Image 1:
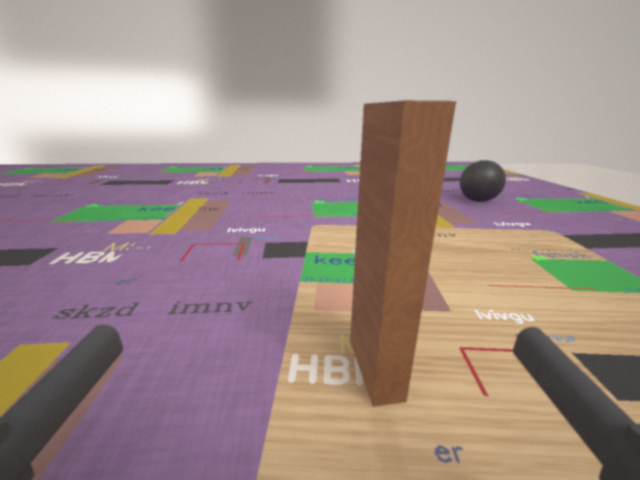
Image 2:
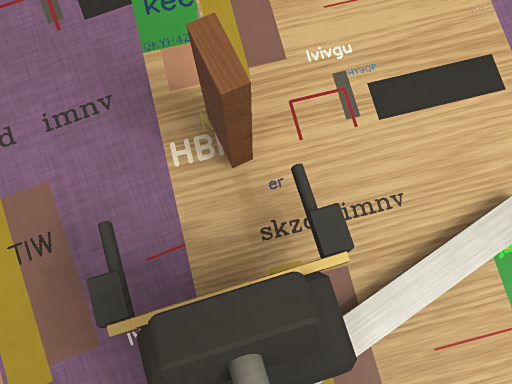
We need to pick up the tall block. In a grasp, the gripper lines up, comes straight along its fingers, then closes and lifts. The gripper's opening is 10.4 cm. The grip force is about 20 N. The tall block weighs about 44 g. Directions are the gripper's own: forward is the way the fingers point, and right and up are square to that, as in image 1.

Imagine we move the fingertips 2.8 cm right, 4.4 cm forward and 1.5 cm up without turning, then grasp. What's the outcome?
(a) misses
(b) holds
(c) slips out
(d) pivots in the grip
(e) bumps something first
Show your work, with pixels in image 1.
Open fingertips: (254, 229) and (529, 231)
Their height above the table: 7.4 cm
Way in: clear.
The fingers overlap it by 1.6 cm from their tips.
Width at the pads: 1.6 cm
Once gripped, the pads press on it head-on.
Weight: about 44 g
Center of mass: (386, 259)
The pads can hold that.
Answer: b
